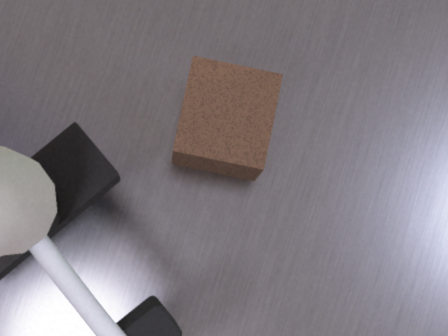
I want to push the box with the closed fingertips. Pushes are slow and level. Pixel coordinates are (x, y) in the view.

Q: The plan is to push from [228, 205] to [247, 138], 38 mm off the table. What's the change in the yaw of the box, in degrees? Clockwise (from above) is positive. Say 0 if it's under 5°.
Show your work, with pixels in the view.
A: In the view, it goes mostly up.
The center of mass is at [224, 121].
The push's line passes right of the center of mass.
Pushing up, right of the center of mass, turns it counterclockwise.
Answer: -32
